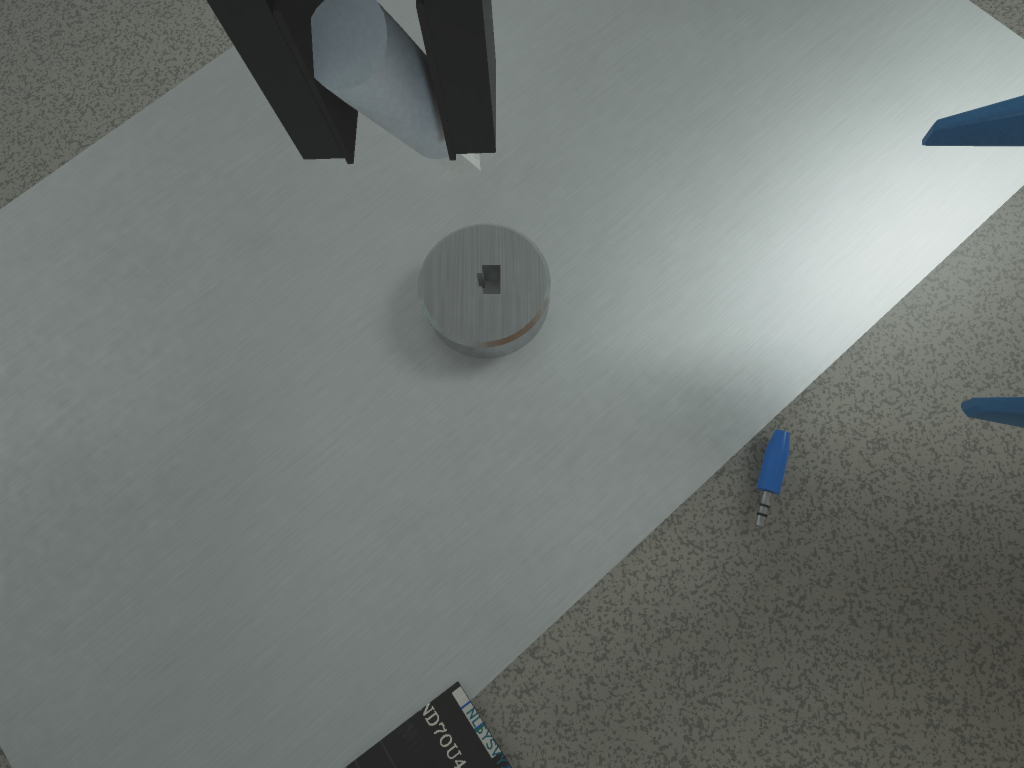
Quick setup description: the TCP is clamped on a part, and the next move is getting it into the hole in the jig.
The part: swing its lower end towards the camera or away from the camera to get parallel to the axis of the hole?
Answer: towards
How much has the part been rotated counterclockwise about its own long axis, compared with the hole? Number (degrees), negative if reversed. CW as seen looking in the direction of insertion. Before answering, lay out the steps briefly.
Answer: Across its lower end, its midline runs from (449, 151) to (483, 145)
Matched to the hole, that would run from (449, 151) to (483, 145)
So it's rolled about 0°
=> 0
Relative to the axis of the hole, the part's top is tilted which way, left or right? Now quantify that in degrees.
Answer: 17° left
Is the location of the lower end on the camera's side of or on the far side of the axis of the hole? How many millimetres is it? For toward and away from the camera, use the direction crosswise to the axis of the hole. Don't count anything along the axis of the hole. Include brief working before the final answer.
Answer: Lower end at (466, 148), hole at (491, 279)
Gap along the axis ≈ 81.9 mm
Pushed straight in, it lands at (491, 286)
Its miss has a component of 6.6 px towards the camera
Scale that way ≈ 2.35 px/mm
Offset = 6.6 / 2.35 = 2.8 mm
=> 2.8 mm to the camera's side
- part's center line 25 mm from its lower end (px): (420, 107)
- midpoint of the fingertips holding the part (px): (404, 118)
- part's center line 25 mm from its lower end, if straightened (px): (450, 63)
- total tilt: 24°
